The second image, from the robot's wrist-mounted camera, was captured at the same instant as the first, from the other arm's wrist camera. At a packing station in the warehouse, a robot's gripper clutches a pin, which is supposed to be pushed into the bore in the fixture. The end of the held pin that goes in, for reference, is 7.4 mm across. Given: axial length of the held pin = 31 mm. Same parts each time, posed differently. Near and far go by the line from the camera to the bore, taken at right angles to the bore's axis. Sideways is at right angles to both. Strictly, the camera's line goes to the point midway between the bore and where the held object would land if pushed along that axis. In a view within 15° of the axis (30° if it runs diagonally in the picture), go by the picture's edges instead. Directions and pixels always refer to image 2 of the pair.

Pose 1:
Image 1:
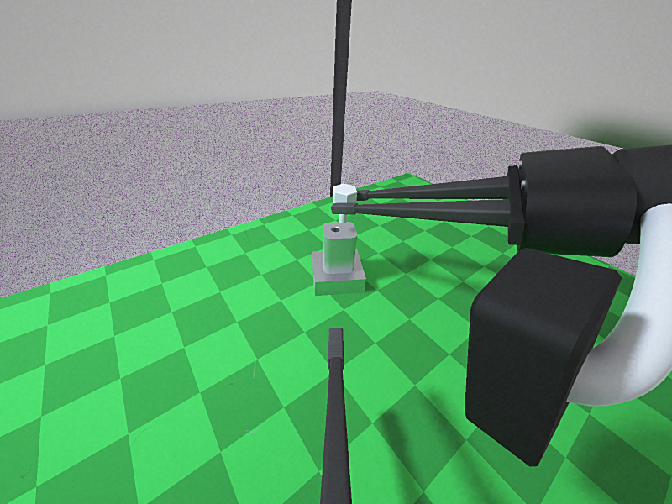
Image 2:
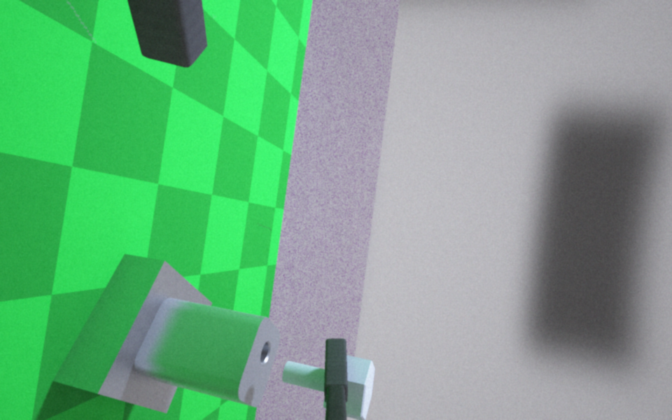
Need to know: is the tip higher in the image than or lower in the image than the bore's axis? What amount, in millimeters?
Lower, 5 mm

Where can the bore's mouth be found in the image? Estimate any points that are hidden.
(265, 352)

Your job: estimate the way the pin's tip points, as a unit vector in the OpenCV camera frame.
[-0.96, -0.12, 0.26]

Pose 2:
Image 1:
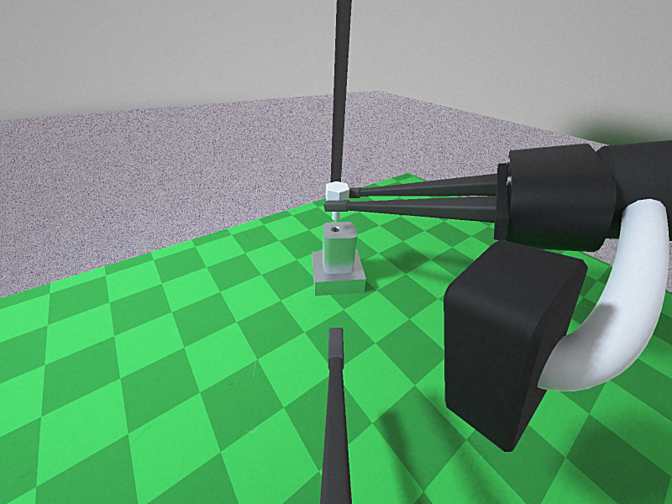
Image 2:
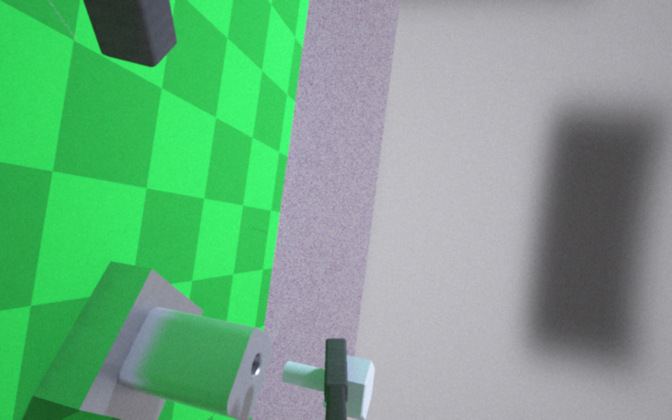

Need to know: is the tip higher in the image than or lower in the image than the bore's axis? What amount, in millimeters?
0 mm

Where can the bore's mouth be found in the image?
(256, 364)

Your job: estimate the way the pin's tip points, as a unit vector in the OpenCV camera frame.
[-0.96, -0.12, 0.26]

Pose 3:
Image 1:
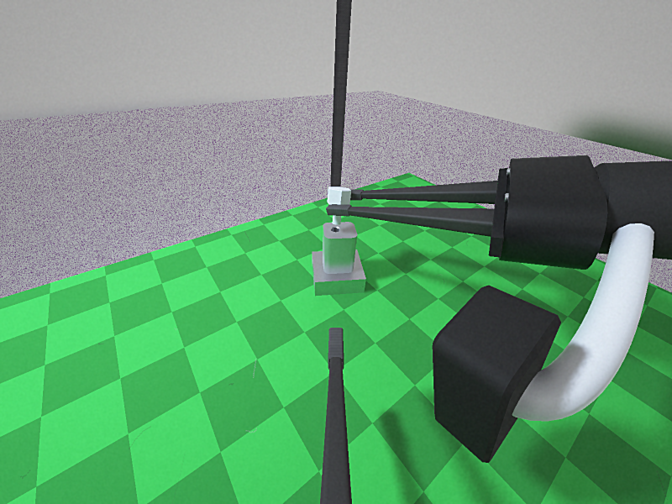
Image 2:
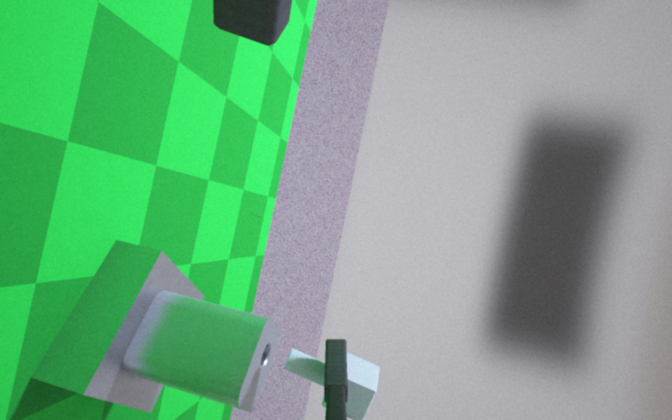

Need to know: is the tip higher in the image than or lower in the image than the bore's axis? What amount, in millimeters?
Higher, 1 mm

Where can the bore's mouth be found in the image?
(265, 355)

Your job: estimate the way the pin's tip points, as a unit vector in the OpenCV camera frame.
[-0.91, -0.41, -0.02]

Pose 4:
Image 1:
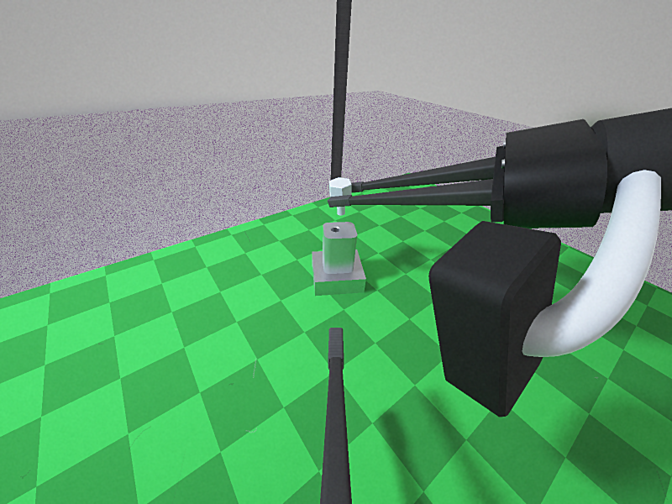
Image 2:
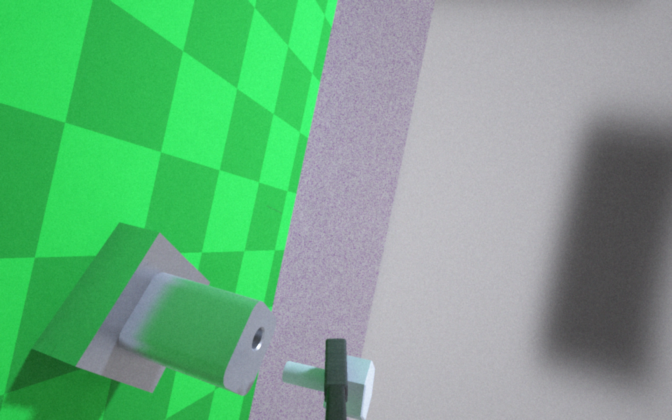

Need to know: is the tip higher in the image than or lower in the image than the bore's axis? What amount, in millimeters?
Lower, 7 mm

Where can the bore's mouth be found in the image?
(258, 339)

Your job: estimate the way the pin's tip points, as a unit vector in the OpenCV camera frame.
[-0.96, -0.12, 0.26]

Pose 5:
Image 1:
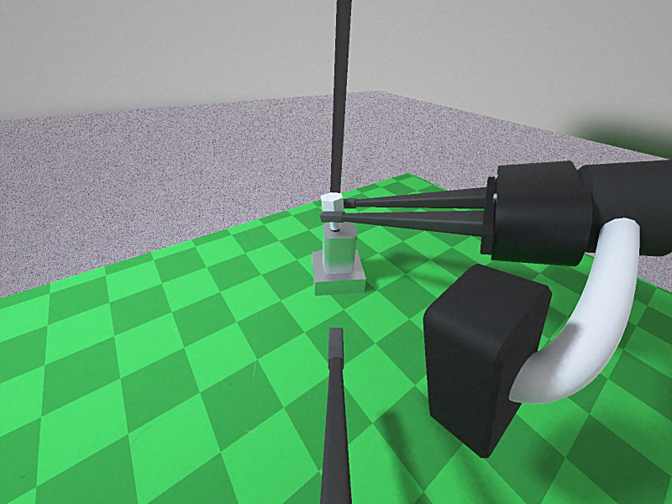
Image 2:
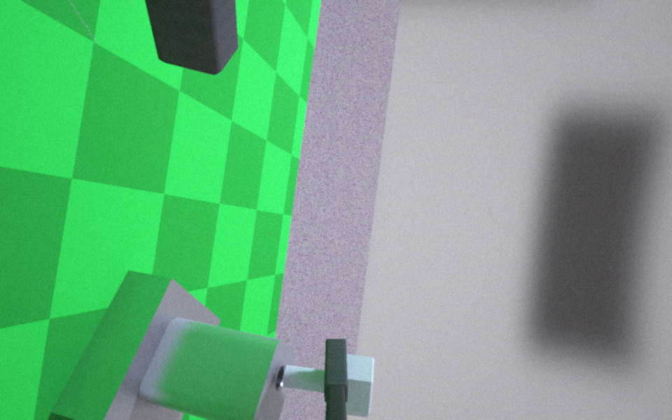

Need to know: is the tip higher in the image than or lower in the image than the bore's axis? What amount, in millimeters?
Higher, 1 mm

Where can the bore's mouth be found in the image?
(280, 377)

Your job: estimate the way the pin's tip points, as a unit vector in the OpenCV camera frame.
[-0.99, -0.09, 0.09]
